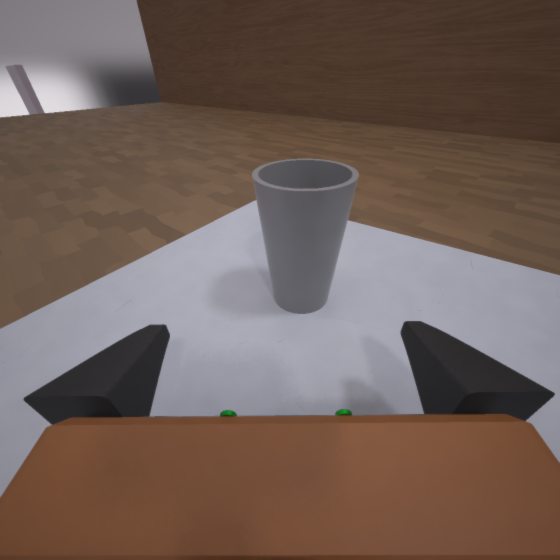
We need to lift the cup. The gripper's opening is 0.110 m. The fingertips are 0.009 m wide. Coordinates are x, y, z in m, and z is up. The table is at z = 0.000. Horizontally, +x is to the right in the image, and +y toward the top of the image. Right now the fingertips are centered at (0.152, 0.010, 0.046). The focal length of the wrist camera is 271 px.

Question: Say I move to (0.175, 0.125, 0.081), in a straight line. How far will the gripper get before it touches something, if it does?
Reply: About 0.097 m

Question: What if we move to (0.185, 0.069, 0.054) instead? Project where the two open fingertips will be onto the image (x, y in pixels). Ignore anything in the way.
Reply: (248, 248) and (425, 245)

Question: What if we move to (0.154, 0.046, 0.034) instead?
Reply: (196, 298) and (378, 295)

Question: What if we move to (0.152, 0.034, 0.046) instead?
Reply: (182, 296) and (386, 293)

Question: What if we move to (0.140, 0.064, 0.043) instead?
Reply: (177, 270) and (350, 267)
